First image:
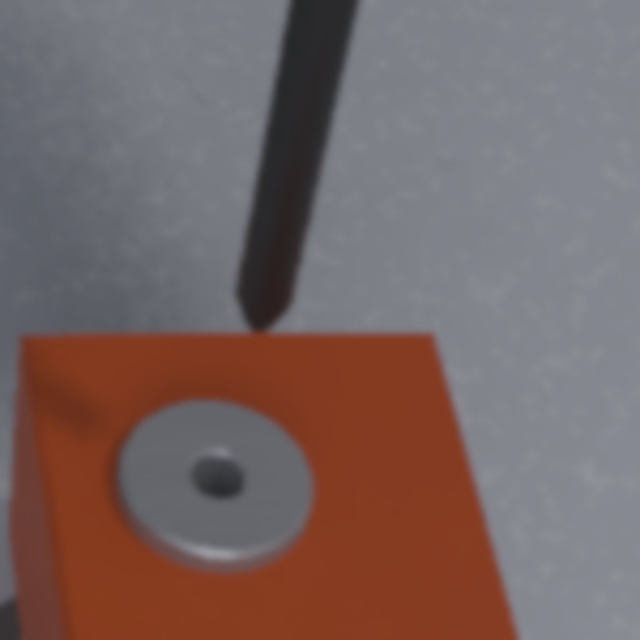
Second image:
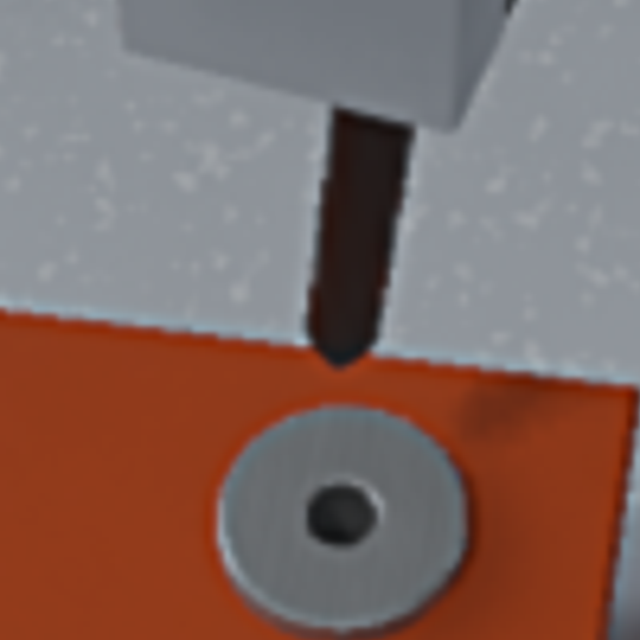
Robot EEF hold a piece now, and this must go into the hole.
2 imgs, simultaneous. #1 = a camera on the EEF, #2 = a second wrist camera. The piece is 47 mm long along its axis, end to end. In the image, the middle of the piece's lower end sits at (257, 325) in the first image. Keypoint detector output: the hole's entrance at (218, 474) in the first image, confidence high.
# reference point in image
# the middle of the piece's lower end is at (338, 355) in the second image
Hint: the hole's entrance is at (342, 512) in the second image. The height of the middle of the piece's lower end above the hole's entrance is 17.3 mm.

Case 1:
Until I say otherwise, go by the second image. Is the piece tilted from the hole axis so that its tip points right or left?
left

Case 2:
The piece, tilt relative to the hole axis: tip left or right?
left

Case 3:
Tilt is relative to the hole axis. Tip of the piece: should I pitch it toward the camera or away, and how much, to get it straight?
Toward, 2°

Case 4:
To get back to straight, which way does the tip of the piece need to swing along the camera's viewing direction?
Toward the camera

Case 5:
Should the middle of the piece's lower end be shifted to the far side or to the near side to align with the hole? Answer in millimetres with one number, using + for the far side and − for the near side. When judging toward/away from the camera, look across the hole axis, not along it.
0.5
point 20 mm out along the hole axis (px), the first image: (257, 299)
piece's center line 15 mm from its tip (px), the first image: (294, 148)
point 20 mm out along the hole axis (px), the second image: (337, 318)
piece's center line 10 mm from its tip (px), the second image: (354, 245)
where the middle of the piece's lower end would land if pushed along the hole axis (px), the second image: (342, 519)
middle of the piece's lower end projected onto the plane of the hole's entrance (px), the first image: (223, 473)
